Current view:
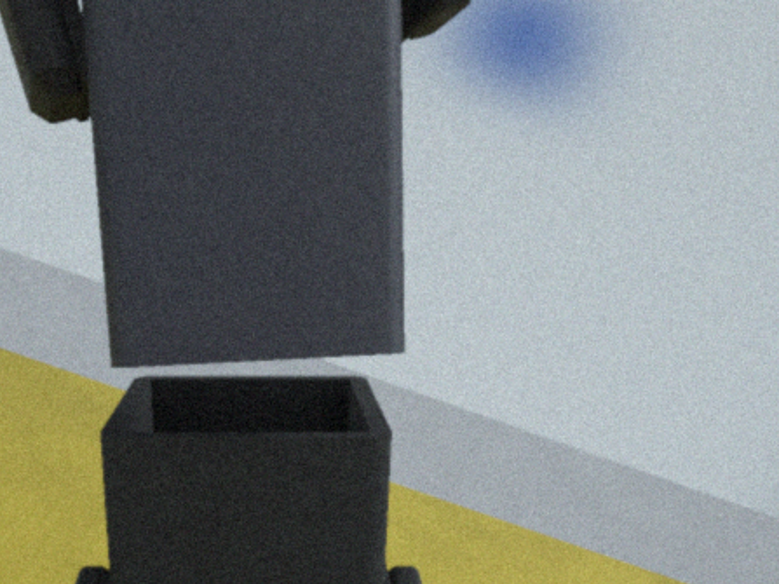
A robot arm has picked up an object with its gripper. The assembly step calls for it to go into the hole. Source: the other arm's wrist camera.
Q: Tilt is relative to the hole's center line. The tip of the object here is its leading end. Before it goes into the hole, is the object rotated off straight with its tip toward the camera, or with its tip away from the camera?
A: It's rotated with its tip toward the camera.
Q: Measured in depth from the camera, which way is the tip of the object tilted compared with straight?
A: Toward the camera
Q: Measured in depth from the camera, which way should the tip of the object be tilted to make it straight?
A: Away from the camera
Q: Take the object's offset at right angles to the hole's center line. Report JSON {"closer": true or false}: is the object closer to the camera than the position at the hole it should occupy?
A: {"closer": true}
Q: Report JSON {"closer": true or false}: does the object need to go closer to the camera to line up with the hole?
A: {"closer": false}
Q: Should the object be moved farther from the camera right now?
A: Yes
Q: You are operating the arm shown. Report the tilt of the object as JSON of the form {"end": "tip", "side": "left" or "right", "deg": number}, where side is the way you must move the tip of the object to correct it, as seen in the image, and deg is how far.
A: {"end": "tip", "side": "left", "deg": 2}
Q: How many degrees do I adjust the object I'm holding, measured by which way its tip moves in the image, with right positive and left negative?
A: -2°
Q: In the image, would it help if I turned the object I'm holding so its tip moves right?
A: No
